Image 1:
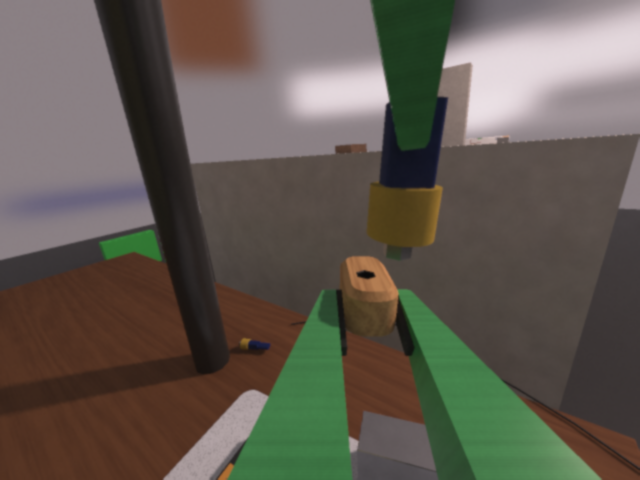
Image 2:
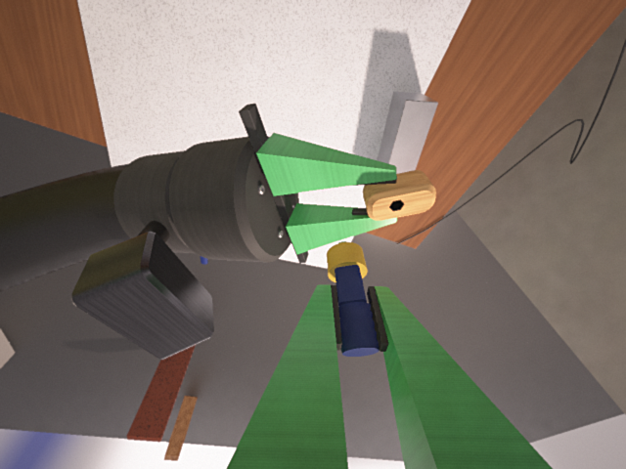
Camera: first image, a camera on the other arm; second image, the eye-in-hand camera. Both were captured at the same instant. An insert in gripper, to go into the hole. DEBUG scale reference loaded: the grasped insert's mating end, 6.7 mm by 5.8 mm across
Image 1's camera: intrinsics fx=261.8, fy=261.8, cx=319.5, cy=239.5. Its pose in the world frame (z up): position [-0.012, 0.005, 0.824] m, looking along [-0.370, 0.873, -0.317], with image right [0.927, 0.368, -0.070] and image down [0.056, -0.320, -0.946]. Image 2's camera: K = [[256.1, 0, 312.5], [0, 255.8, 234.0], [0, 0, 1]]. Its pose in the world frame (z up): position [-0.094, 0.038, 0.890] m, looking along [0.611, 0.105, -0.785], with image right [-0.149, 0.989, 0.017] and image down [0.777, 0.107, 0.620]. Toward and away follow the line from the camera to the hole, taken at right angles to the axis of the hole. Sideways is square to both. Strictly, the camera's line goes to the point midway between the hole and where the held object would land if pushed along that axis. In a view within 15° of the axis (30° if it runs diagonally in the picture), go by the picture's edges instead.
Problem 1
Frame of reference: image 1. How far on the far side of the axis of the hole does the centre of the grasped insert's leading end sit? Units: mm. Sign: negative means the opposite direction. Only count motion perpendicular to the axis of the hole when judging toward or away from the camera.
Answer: -29.0
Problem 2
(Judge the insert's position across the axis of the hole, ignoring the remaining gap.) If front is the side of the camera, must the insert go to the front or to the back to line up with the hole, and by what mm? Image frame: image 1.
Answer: To the back, 29.0 mm.
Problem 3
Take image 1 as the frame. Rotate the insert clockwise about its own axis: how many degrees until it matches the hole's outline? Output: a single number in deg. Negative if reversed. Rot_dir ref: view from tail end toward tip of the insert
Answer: -2
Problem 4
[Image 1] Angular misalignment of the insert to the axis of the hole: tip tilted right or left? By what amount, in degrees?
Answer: 1 deg left
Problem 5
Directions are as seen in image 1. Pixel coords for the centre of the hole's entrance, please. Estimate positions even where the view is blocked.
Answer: (365, 274)
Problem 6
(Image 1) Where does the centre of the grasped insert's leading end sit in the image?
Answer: (396, 255)
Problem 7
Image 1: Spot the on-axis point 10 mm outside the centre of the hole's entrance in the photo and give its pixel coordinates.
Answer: (367, 249)
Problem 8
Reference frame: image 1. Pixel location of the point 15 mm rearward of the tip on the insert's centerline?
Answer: (404, 192)
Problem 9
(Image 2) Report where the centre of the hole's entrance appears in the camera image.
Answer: (396, 205)
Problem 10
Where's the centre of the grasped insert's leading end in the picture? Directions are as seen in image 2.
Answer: (343, 245)
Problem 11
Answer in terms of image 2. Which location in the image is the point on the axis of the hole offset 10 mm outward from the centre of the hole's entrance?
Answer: (402, 217)
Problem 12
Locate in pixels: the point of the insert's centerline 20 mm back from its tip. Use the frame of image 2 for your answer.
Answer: (348, 279)
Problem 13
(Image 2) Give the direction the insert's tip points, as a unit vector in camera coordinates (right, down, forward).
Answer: [-0.03, -0.68, 0.73]
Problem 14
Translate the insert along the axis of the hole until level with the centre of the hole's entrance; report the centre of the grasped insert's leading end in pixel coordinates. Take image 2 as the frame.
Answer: (338, 218)
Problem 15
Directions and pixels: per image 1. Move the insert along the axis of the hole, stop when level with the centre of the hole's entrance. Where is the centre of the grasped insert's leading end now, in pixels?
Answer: (389, 326)
